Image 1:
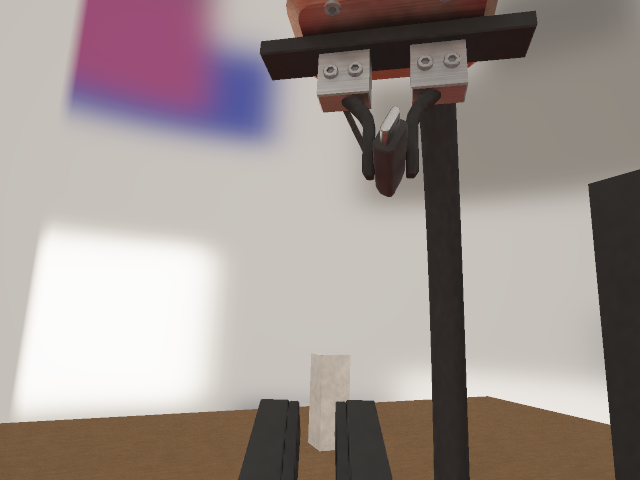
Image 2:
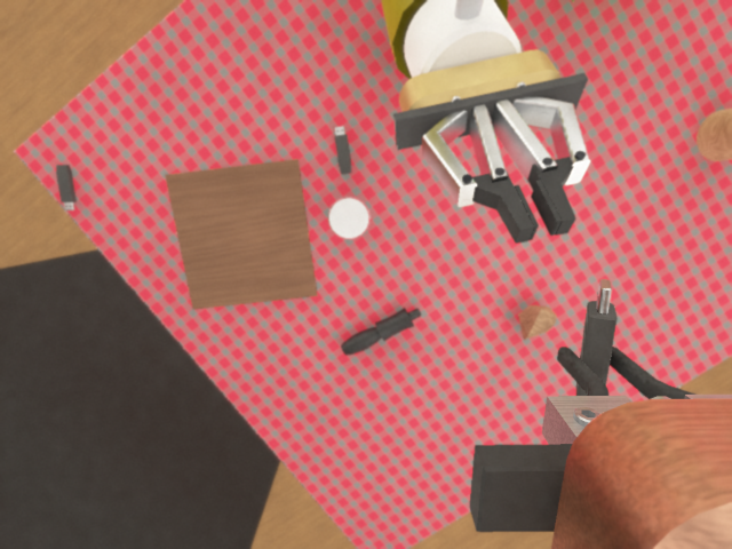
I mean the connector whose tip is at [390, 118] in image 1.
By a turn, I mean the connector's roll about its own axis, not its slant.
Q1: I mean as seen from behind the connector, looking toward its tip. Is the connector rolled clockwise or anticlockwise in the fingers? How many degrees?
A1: 27° anticlockwise

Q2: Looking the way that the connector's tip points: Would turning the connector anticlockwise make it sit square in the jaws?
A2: no

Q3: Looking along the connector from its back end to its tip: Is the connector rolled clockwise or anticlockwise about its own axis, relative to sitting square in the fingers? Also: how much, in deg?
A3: 27° anticlockwise
